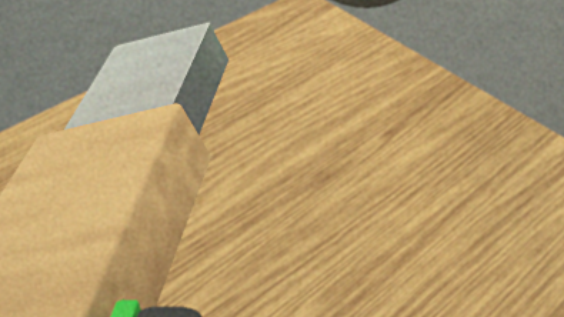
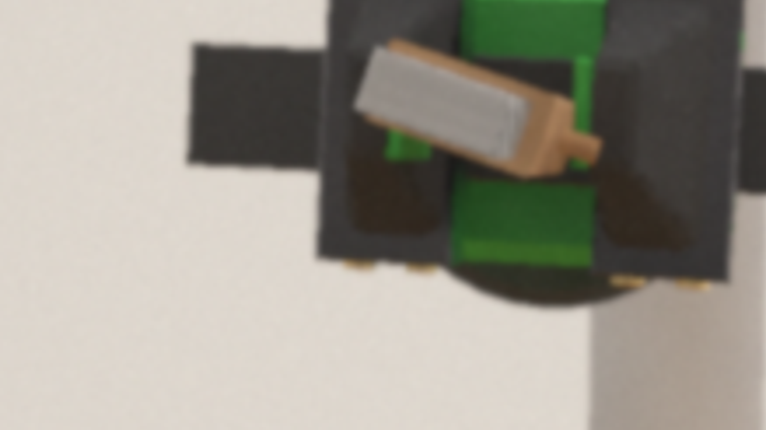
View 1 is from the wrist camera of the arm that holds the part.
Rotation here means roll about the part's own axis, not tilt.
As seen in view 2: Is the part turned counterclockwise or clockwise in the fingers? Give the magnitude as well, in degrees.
17° clockwise
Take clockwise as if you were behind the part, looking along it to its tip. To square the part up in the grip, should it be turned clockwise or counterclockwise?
Clockwise
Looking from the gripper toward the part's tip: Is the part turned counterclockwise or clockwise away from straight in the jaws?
Counterclockwise
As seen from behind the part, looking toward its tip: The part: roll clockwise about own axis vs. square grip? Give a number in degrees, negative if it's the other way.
-17
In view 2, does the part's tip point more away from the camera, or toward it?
Toward
